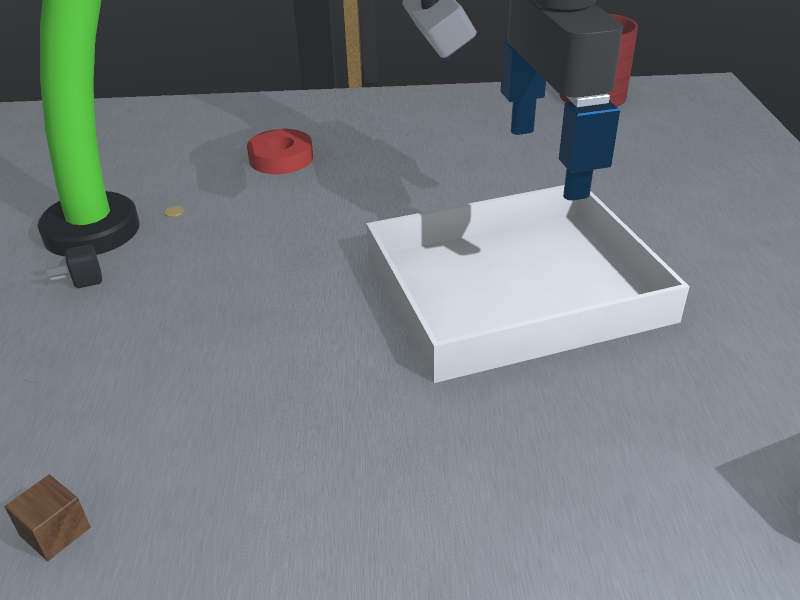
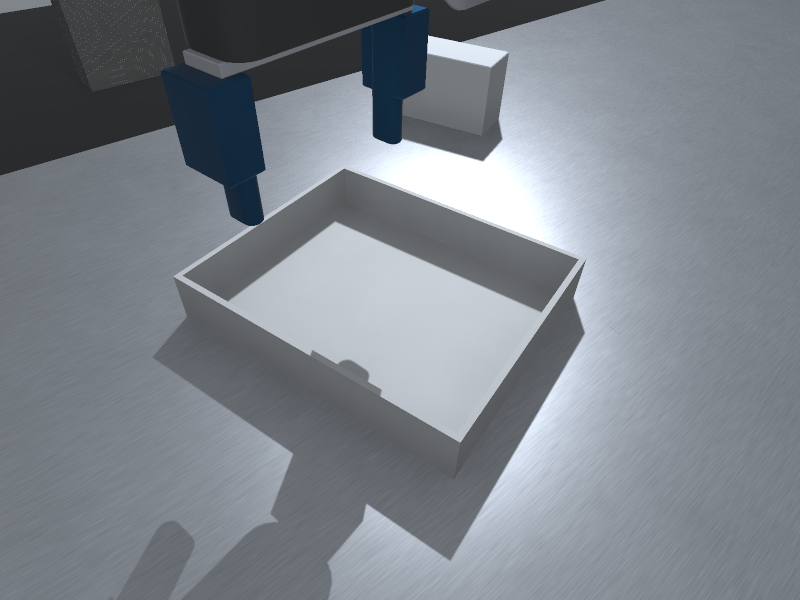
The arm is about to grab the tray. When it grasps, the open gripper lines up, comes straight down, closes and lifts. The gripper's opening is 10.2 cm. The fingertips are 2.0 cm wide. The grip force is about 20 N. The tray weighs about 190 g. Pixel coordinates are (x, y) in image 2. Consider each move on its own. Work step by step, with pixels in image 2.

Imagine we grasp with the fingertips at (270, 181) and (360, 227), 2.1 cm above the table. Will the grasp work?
Way in: clear.
The fingers overlap it by 1.5 cm from their tips.
Width at the pads: 0.4 cm
Once gripped, the pads press on it head-on.
Weight: about 190 g
Center of mass: (386, 296), 11.4 cm horizontally from the middle of where it's gripped
The pads can hold that.
Answer: Yes.

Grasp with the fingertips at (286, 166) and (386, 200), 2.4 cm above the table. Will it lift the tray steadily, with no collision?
Way in: a finger hits the tray at (391, 184).
Answer: No

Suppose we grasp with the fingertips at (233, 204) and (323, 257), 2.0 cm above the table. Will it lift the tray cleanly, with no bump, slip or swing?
Way in: clear.
The fingers overlap it by 1.6 cm from their tips.
Width at the pads: 0.4 cm
Once gripped, the pads press on it head-on.
Weight: about 190 g
Center of mass: (386, 296), 10.4 cm horizontally from the middle of where it's gripped
The pads can hold that.
Answer: Yes.

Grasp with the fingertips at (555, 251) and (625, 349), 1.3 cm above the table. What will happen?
Way in: clear.
The fingers overlap it by 2.4 cm from their tips.
They meet a corner or a slope.
That's too steep for friction to hold.
Answer: It slips out as the fingers close.

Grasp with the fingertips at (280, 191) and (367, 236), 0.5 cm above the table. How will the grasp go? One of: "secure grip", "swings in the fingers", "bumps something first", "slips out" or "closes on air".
Way in: clear.
The fingers overlap it by 3.1 cm from their tips.
Width at the pads: 0.4 cm
Once gripped, the pads press on it about 5° from head-on.
Weight: about 190 g
Center of mass: (386, 296), 11.8 cm horizontally from the middle of where it's gripped
The pads can hold that.
Answer: secure grip

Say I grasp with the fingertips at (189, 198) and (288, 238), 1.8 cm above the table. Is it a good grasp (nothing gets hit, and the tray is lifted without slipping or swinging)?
Way in: clear.
The fingers overlap it by 1.8 cm from their tips.
Width at the pads: 0.4 cm
Once gripped, the pads press on it head-on.
Weight: about 190 g
Center of mass: (386, 296), 10.4 cm horizontally from the middle of where it's gripped
The pads can hold that.
Answer: Yes
